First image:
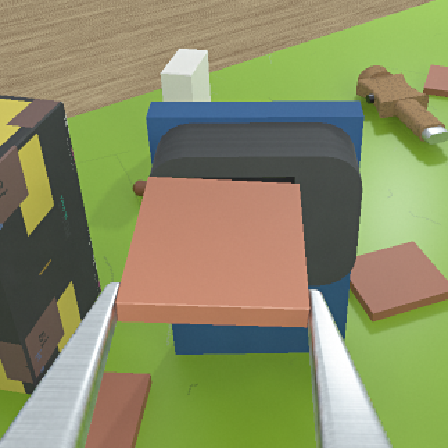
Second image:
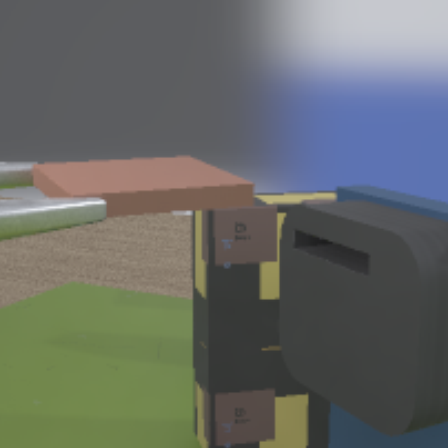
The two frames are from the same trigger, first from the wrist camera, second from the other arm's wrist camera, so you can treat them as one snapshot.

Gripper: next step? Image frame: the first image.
Twist the grasped workpiece 4 degrees anticlockwise, as seen from its rear end. Move the grasped workpiece 2.4 mm to the right and 19.1 mm away from the viewer. Then slide it straight in.
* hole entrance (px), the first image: (234, 185)
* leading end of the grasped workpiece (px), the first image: (224, 188)
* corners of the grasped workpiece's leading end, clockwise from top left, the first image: (148, 176), (299, 183), (297, 200), (149, 193)
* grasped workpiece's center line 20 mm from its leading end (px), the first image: (219, 246)
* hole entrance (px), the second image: (328, 251)
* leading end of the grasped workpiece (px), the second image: (219, 179)
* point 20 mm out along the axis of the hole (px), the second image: (255, 260)
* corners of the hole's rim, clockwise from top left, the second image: (293, 229), (369, 254), (368, 276), (293, 248)
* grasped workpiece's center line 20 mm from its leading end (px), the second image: (134, 184)
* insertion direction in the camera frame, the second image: [0.89, -0.05, 0.46]
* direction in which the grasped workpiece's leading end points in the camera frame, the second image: [0.88, -0.05, 0.46]
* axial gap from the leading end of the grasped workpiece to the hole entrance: 28.8 mm
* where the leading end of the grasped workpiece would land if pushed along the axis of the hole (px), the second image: (329, 172)
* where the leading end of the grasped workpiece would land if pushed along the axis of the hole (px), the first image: (230, 124)
